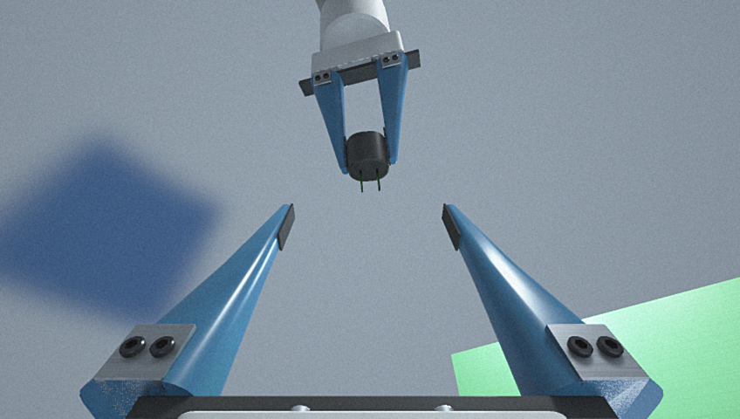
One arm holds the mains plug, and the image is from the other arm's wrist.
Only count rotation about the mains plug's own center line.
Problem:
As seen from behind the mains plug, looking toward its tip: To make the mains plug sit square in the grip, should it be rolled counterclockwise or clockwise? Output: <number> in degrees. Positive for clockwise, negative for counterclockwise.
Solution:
+11
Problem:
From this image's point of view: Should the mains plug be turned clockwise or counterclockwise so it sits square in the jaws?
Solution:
counterclockwise
